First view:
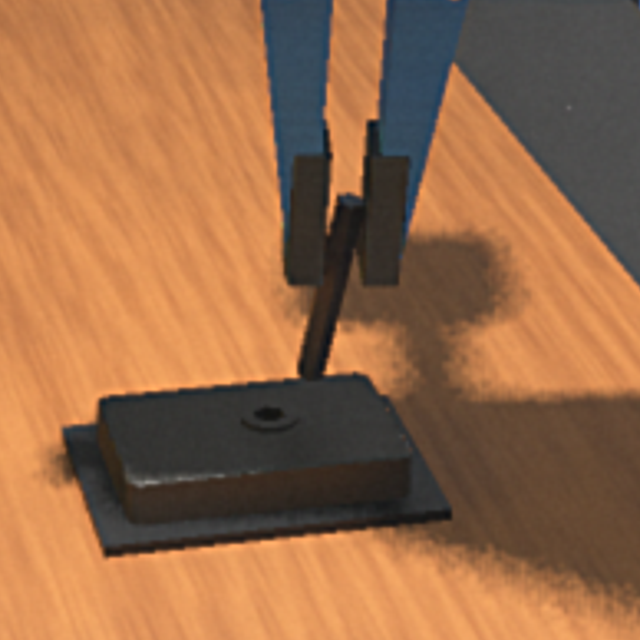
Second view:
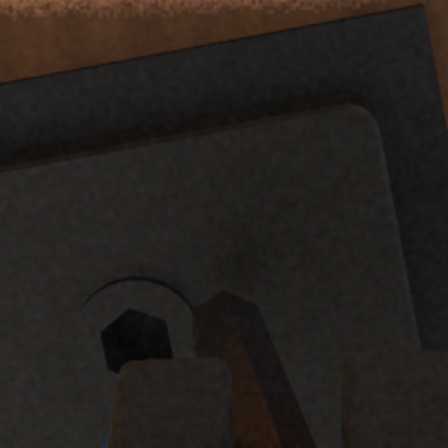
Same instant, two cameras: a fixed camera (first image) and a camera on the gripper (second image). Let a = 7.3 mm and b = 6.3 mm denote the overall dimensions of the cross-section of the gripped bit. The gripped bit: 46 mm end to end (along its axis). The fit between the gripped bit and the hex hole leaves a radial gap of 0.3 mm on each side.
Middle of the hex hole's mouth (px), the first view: [269, 414]
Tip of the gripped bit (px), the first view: [309, 374]
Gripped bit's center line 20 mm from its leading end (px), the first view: [327, 300]
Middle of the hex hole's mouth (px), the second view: [136, 345]
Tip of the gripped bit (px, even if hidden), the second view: [224, 324]
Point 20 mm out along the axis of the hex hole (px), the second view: [110, 414]
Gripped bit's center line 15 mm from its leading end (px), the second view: [247, 390]
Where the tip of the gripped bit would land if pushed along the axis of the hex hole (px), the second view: [229, 301]
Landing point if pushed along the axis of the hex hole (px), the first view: [309, 404]
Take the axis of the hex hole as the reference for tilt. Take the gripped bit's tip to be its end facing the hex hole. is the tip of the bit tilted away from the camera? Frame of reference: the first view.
yes
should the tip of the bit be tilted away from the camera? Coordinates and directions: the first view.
no
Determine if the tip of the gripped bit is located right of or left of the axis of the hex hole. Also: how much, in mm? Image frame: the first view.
9 mm right
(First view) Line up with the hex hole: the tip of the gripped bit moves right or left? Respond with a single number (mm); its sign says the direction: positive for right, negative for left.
-9
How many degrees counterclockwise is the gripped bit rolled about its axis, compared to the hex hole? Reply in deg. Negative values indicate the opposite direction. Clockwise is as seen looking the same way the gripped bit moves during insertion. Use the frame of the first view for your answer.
-9
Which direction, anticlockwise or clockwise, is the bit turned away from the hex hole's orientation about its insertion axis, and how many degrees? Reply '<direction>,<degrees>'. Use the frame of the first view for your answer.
clockwise,9
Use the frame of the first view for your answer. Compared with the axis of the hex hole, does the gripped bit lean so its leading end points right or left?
Left
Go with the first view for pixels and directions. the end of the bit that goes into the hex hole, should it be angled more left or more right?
right
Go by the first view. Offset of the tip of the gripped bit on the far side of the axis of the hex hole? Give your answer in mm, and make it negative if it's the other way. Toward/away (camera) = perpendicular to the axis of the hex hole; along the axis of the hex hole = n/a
5
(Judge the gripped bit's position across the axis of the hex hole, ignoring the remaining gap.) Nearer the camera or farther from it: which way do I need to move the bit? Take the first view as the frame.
Nearer the camera.
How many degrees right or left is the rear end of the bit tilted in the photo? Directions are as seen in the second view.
12° right.
